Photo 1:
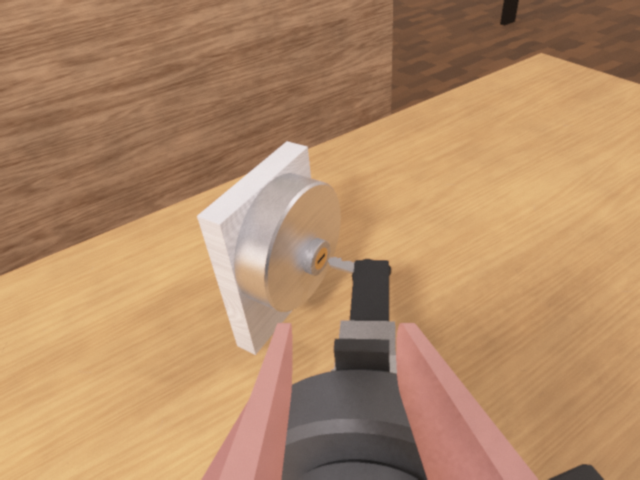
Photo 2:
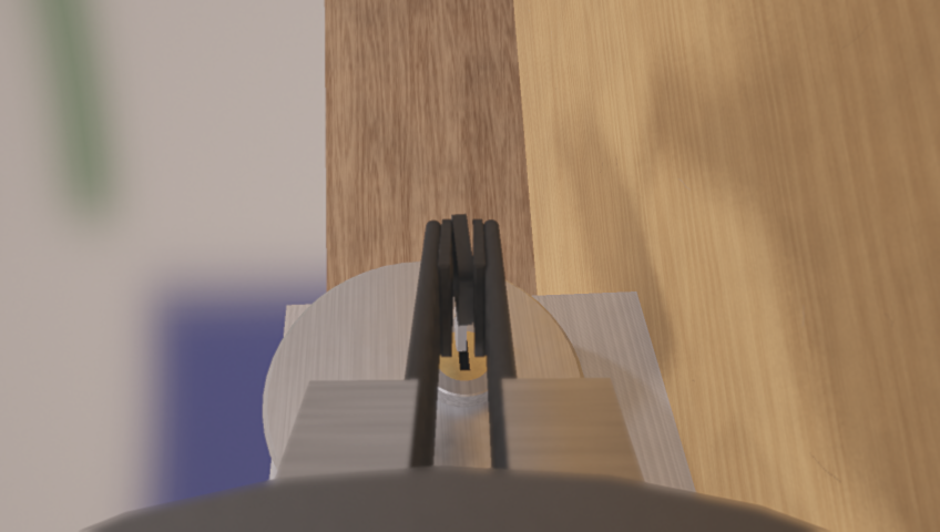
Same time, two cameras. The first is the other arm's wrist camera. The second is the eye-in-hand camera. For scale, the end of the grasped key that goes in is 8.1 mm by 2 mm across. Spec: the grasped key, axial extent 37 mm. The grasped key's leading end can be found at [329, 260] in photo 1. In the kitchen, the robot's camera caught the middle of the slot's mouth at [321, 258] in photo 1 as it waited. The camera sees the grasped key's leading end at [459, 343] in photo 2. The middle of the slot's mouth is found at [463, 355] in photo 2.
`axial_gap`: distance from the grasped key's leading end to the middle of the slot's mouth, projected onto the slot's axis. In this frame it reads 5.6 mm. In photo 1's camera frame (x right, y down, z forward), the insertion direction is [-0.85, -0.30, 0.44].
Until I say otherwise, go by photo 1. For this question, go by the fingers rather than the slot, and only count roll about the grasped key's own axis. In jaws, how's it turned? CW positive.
-5°
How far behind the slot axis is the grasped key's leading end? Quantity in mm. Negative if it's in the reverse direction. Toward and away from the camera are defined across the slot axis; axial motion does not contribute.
-0.9
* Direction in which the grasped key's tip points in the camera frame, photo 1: [-0.86, -0.26, 0.44]
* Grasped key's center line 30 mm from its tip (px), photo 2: [462, 262]
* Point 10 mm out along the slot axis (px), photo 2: [465, 333]
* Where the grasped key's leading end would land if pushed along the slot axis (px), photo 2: [458, 355]
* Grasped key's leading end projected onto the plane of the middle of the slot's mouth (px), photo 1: [321, 257]
